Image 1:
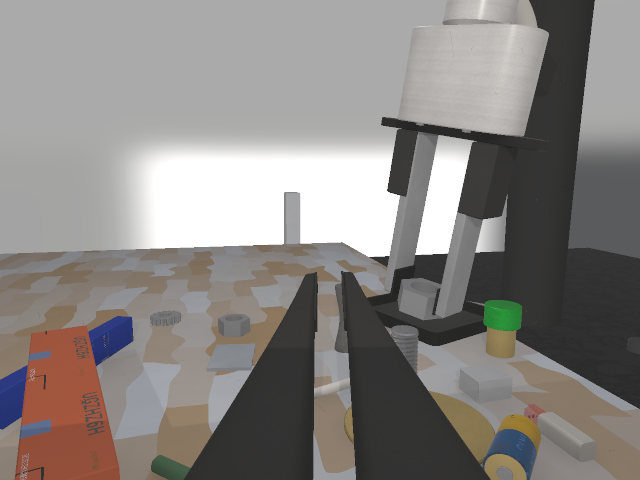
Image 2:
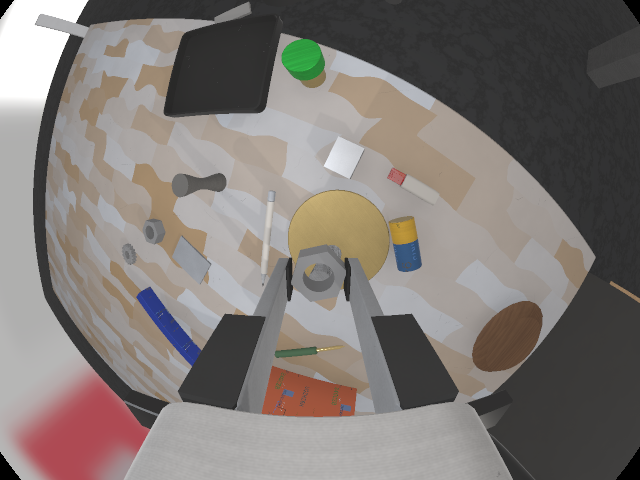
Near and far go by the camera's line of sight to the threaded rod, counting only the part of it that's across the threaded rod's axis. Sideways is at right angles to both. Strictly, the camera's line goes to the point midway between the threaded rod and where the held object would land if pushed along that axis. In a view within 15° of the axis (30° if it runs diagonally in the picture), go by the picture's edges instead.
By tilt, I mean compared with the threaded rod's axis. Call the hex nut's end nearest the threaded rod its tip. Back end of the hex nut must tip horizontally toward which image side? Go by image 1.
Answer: Left
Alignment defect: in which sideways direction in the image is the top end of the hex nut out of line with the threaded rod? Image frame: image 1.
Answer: Right
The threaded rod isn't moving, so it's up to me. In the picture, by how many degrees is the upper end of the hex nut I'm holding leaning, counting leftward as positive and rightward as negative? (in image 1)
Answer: -8°
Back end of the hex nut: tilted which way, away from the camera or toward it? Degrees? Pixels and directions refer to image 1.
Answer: Toward the camera, 7°
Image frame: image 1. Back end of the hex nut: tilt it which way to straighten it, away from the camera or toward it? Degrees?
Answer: Away from the camera, 7°
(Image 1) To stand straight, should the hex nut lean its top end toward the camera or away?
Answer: away
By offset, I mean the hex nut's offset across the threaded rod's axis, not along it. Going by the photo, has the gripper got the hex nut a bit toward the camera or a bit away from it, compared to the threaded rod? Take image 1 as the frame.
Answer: A bit away from the camera, 12 mm.
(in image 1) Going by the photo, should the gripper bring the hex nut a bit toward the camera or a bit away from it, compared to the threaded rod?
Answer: A bit toward the camera, 12 mm.
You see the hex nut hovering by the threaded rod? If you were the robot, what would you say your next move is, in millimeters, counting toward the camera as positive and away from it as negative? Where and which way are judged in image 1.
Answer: +12 mm
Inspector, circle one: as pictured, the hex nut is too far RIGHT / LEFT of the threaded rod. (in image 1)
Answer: Right
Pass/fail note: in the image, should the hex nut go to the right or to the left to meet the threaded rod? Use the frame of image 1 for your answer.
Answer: To the left
